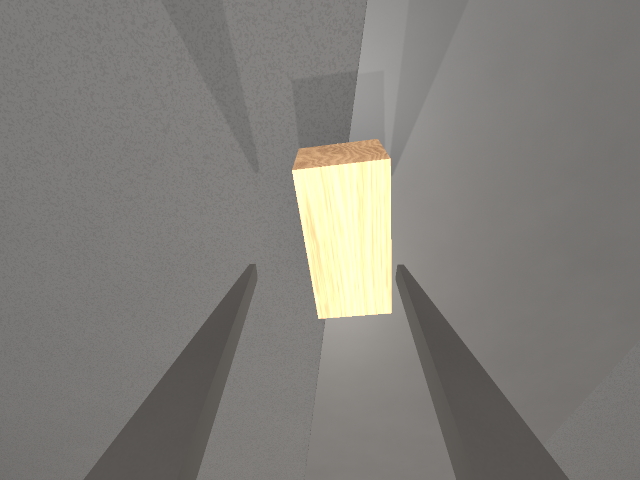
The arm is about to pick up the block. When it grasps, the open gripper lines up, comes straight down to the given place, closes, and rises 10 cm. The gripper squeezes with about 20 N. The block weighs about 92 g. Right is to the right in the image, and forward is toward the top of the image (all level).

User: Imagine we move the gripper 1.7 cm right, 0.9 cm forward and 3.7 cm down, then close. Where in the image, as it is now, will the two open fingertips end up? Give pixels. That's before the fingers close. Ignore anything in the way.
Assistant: (296, 220) and (415, 220)

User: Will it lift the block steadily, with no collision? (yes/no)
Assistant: yes
